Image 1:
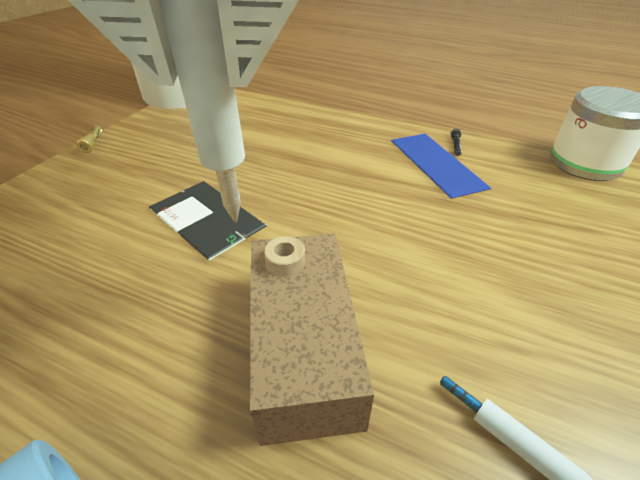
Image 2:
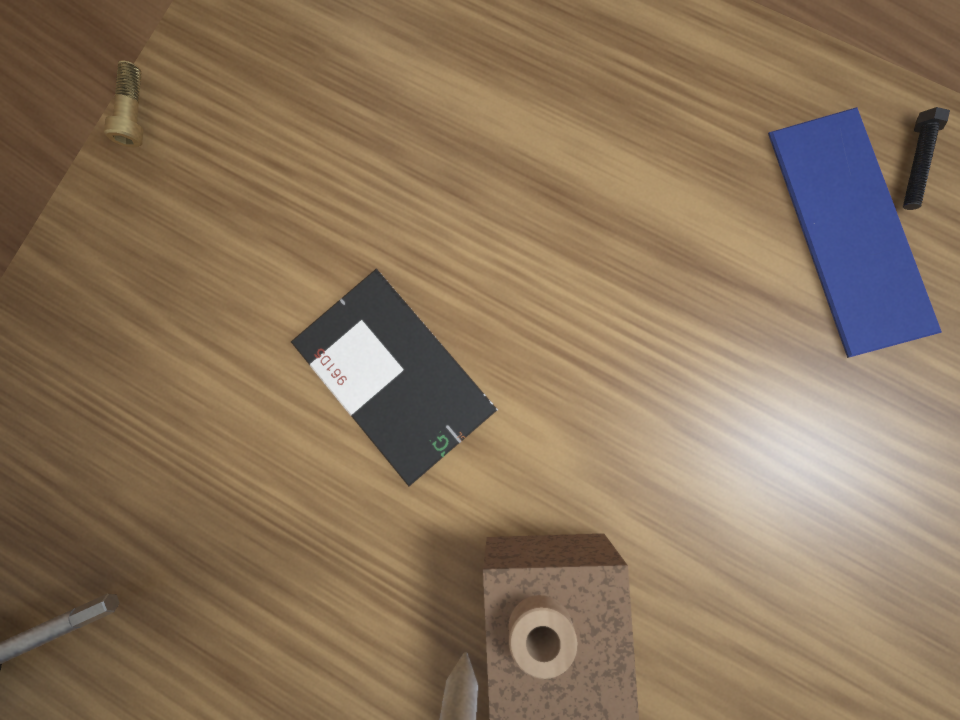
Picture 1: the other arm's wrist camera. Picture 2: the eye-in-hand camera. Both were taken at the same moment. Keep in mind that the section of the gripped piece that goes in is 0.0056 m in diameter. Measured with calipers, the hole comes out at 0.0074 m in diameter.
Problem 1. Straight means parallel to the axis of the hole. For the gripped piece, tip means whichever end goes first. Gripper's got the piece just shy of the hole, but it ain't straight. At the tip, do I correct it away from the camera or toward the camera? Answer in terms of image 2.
Away
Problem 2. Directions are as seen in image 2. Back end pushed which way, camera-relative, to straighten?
Toward the camera.
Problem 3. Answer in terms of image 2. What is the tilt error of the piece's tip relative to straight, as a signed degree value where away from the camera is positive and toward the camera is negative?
-5°
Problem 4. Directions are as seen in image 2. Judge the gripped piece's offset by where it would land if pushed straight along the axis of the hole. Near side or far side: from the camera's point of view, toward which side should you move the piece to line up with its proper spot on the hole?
Far side
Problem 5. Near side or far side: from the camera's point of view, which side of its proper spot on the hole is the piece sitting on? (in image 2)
Near side
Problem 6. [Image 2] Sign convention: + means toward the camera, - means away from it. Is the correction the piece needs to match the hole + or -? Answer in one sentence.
The correction is -.
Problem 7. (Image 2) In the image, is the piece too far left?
Yes
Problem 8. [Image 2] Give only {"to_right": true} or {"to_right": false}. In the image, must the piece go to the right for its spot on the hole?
{"to_right": true}
